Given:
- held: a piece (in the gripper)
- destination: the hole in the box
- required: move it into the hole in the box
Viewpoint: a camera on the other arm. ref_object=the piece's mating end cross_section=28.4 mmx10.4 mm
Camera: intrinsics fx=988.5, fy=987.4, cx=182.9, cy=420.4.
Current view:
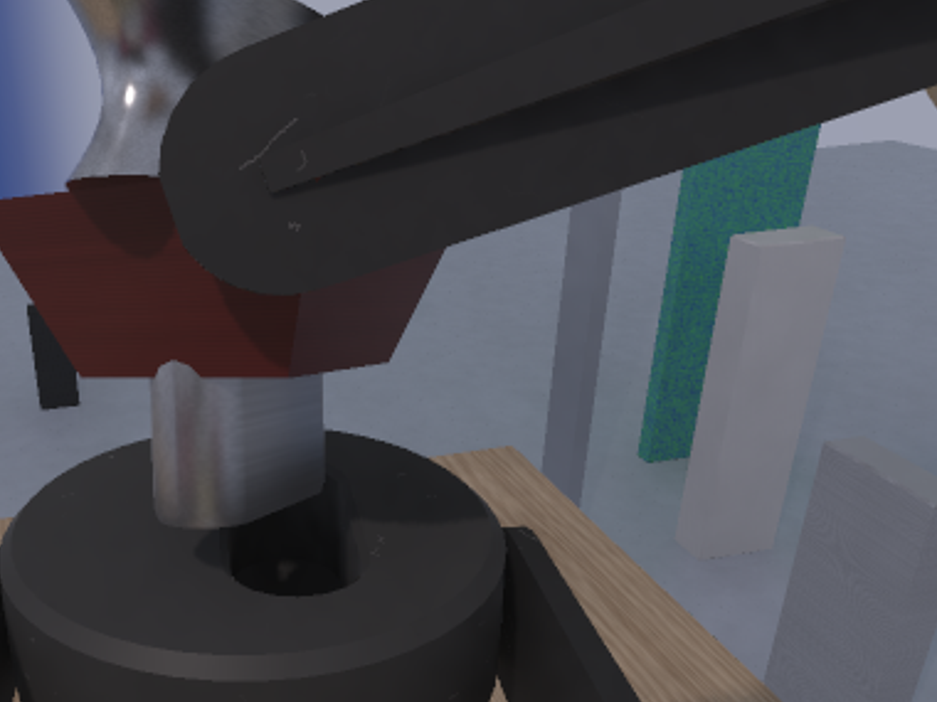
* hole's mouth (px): (288, 517)
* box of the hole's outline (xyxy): [226, 460, 360, 591]
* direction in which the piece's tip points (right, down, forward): [0.03, 0.99, 0.10]
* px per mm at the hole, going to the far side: 4.0
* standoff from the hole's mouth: 4.5 mm
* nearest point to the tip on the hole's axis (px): (288, 483)
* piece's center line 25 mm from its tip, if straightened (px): (236, 284)
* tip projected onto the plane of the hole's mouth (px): (246, 539)
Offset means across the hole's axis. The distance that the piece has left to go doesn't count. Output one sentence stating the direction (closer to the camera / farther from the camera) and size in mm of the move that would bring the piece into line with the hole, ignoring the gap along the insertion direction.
Move it 5.1 mm farther from the camera.
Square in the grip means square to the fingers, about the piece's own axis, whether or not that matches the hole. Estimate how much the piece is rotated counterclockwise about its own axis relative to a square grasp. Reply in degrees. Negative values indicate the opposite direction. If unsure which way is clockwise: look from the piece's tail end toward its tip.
-29.1
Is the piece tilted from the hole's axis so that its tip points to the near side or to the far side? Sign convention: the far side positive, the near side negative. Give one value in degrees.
-16.3
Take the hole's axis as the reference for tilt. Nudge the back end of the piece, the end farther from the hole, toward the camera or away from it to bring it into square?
Toward the camera
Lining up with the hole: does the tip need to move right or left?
right
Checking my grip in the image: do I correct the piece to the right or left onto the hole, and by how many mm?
Right, 4.9 mm
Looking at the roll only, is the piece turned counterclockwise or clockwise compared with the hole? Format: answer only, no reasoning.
clockwise
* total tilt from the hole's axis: 16.4°
